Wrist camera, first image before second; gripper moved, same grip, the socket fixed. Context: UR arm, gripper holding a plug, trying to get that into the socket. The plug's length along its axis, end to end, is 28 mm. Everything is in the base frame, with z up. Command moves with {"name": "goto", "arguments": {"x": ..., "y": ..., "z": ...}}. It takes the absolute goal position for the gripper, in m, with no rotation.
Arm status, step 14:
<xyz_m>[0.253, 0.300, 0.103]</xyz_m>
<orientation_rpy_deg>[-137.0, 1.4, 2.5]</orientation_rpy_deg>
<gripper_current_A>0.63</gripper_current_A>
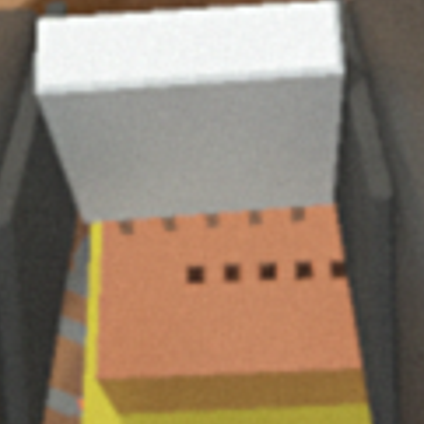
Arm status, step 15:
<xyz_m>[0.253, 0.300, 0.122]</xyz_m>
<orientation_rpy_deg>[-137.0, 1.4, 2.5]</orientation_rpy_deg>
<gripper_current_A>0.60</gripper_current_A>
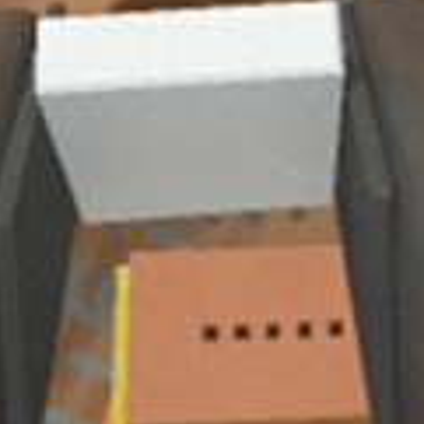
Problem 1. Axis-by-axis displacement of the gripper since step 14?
[0.000, 0.000, 0.019]

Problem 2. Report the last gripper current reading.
0.60 A

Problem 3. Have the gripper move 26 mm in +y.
{"name": "goto", "arguments": {"x": 0.253, "y": 0.326, "z": 0.122}}
